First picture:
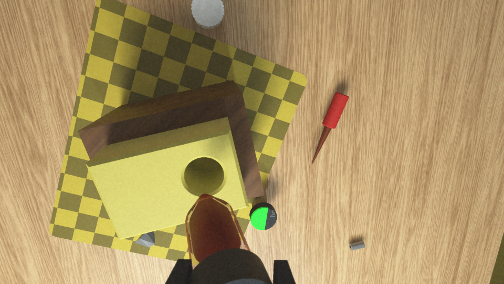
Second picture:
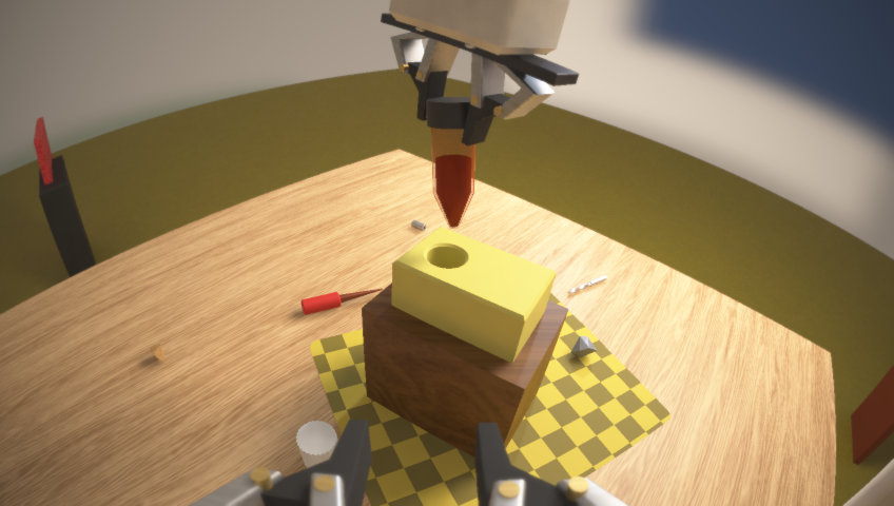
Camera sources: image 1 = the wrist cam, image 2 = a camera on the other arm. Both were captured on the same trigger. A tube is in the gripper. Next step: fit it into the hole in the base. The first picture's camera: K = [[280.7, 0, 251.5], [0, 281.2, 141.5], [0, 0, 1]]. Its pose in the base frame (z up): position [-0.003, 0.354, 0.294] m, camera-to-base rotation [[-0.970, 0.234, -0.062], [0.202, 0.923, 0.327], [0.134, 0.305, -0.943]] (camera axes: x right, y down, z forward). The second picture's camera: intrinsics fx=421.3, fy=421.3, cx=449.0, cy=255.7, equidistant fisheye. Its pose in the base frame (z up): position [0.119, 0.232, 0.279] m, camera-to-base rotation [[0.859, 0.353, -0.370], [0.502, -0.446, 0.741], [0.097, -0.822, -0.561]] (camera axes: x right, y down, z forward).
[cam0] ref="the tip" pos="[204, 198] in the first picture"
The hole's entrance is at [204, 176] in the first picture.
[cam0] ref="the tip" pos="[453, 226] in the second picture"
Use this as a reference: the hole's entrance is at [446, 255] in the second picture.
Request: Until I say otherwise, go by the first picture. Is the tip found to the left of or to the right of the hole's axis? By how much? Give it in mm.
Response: 0.9 mm right

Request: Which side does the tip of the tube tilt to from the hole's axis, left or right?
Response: left

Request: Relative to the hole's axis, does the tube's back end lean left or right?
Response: right

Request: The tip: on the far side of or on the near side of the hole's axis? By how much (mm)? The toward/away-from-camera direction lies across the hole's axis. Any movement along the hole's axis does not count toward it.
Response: 4.5 mm to the far side
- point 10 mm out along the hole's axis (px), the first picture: [203, 184]
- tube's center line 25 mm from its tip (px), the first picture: [211, 223]
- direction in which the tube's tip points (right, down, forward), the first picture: [-0.29, -0.31, 0.91]
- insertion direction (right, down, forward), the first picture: [-0.13, -0.31, 0.94]
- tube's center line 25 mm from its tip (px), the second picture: [453, 187]
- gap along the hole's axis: 18.8 mm
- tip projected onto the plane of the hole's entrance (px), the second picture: [450, 252]
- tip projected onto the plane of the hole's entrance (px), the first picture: [205, 183]

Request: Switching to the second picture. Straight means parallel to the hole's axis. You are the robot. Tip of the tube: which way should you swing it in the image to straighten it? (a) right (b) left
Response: b

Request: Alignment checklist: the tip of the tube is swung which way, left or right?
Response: right
